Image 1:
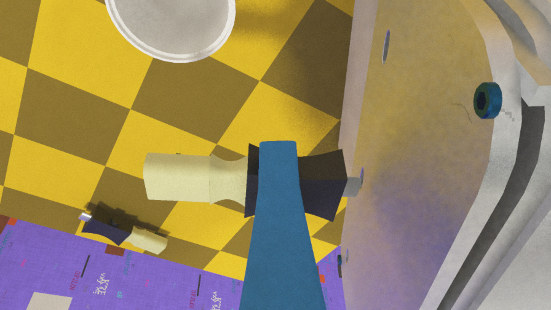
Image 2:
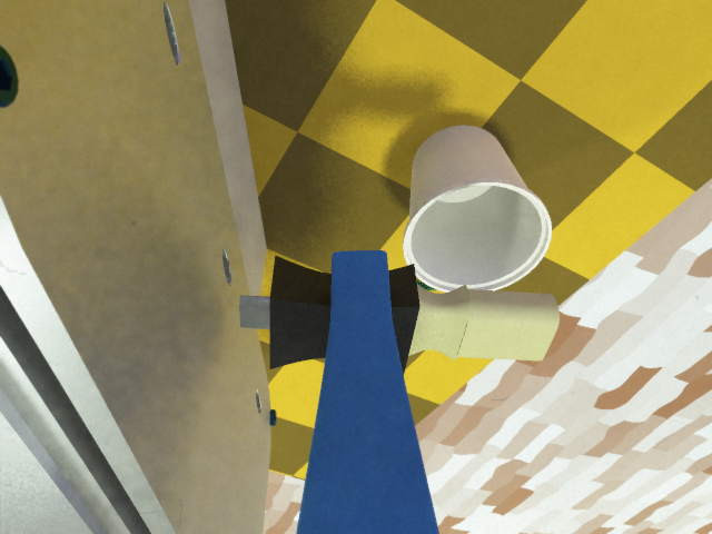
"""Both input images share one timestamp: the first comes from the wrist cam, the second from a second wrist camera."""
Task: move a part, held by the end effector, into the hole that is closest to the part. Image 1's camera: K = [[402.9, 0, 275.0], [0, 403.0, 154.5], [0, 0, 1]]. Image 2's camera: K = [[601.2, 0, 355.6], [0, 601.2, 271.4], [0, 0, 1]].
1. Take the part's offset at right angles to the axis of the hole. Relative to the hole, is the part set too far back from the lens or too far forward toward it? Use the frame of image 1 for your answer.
Too far forward toward the lens, 9 mm.
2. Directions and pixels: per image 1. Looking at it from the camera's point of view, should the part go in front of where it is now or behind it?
behind
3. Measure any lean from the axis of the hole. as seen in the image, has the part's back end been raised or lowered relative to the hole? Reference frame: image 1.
it's been raised.
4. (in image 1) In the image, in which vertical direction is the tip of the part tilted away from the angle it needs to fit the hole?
Down
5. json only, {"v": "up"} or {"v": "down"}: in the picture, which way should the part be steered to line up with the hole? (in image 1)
{"v": "up"}
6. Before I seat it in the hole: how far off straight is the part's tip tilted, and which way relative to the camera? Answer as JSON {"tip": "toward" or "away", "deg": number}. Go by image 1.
{"tip": "away", "deg": 5}
